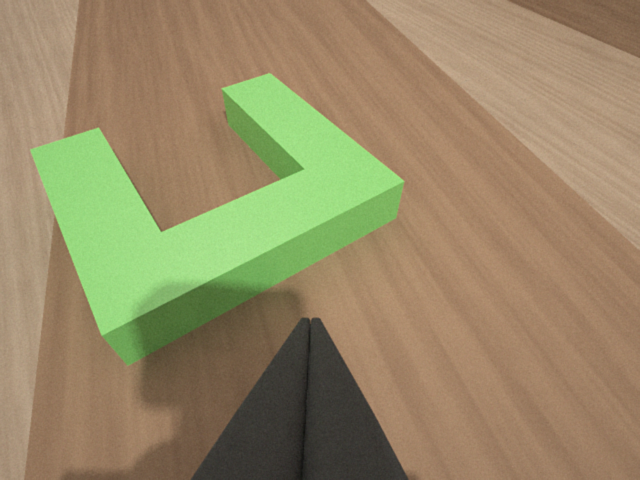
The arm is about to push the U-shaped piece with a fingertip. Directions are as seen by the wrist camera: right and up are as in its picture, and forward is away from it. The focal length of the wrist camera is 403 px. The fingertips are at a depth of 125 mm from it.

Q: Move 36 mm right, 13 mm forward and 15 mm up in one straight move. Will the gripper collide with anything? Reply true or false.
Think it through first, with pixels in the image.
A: Path of the gripper's tip: (310, 331) to (417, 279)
Height above the table: 12 mm to 12 mm
Nothing is in the way.
Answer: false

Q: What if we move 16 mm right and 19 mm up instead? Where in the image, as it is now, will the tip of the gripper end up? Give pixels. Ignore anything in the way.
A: (363, 270)

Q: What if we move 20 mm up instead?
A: (310, 266)

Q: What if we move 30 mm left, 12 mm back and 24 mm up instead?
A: (203, 255)

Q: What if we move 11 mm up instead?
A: (310, 298)
